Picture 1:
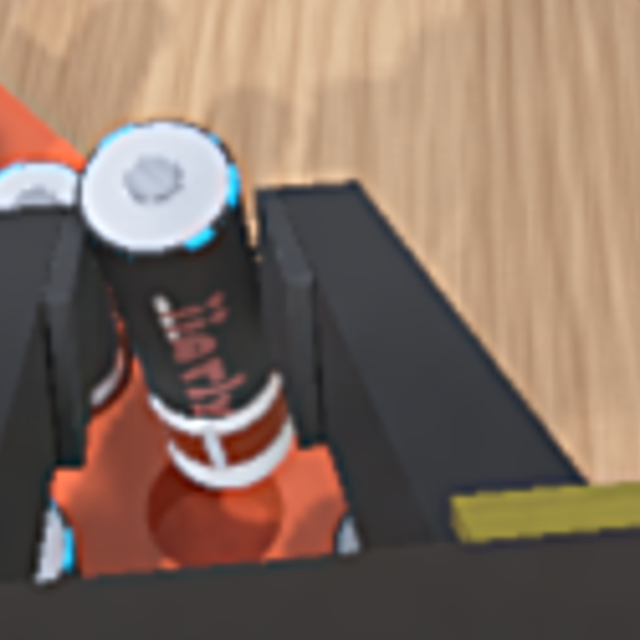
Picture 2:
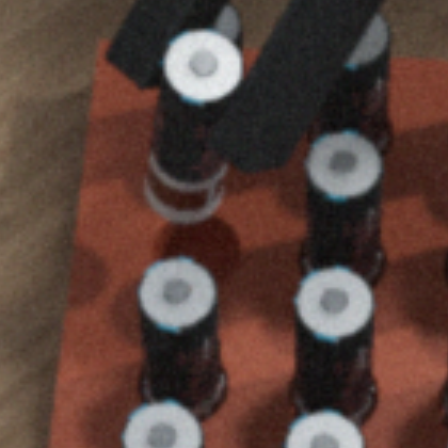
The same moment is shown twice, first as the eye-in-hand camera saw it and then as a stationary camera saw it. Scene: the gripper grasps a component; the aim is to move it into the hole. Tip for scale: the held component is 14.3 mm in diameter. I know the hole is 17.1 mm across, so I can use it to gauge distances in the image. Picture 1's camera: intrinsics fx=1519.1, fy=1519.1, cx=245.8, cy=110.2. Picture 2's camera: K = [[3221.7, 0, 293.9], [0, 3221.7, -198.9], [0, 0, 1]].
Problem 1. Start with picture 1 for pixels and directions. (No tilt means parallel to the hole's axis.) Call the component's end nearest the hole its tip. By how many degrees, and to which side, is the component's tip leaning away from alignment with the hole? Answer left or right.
6.9 degrees, right
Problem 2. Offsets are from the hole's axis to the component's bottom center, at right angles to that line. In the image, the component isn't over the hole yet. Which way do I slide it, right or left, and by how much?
Left, 2.3 mm
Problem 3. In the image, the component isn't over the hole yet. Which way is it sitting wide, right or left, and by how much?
Right, 2.3 mm
